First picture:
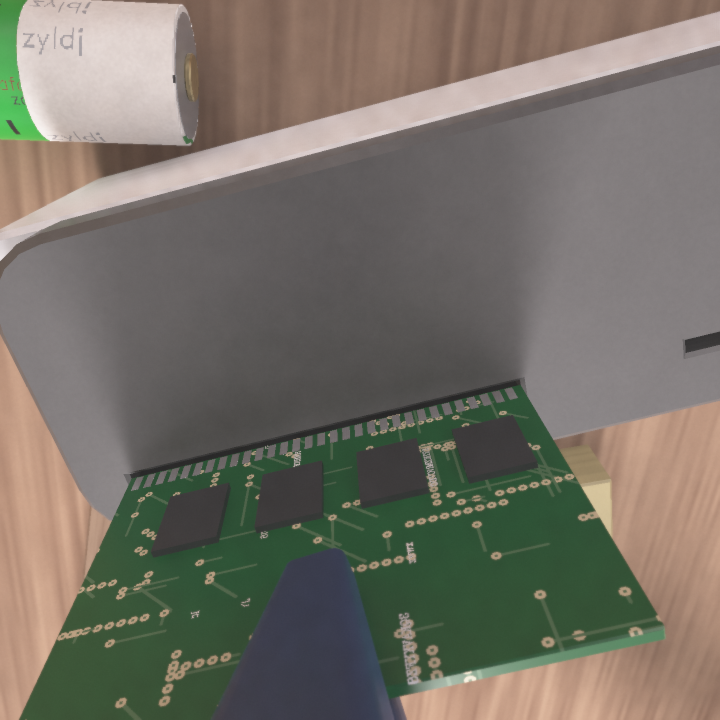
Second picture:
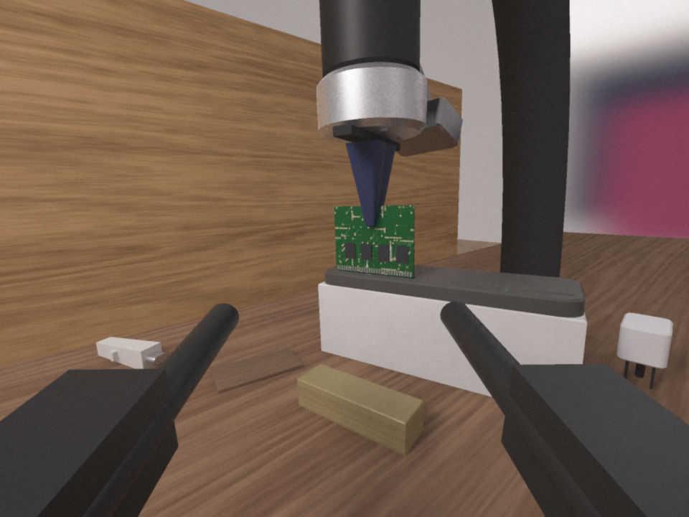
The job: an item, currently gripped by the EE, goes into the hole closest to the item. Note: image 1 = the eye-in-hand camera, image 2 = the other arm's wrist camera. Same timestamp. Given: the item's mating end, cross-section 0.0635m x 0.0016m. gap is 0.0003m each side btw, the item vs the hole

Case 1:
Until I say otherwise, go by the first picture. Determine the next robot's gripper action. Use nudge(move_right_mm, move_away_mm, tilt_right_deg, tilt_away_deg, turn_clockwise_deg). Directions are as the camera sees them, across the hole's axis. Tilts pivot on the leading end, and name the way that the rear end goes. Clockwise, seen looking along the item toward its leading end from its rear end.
nudge(-0.1, 0.0, 0, 0, 0)

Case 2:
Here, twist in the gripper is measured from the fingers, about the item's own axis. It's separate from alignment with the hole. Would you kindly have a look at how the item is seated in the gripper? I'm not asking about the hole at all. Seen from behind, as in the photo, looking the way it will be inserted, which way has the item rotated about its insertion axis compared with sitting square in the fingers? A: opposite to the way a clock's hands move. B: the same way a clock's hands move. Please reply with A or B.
B

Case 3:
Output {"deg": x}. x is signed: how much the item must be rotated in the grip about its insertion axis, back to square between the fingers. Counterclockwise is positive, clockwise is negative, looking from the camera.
{"deg": 4.8}

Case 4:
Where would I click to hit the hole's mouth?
[323, 435]

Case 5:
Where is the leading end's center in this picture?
[324, 436]

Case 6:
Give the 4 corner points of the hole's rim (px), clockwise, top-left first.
[131, 475], [517, 382], [520, 394], [136, 487]

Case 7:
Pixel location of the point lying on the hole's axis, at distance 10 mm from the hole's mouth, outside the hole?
[322, 470]

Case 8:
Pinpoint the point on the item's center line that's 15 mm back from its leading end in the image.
[323, 490]

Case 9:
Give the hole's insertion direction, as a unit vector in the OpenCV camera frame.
[-0.04, -0.40, 0.91]

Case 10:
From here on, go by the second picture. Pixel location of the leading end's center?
[372, 273]

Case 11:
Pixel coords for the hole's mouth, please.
[372, 273]

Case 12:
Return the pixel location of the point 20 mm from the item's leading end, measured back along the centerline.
[372, 246]

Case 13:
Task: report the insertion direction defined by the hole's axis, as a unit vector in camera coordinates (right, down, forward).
[0.03, 0.98, 0.19]

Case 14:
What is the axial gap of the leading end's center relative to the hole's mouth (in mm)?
0.2

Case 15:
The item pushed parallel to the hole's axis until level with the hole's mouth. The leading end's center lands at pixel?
[372, 273]

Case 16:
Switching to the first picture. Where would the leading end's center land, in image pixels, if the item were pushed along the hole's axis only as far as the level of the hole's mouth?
[324, 435]

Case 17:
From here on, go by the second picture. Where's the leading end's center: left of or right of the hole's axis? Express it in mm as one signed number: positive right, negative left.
0.1
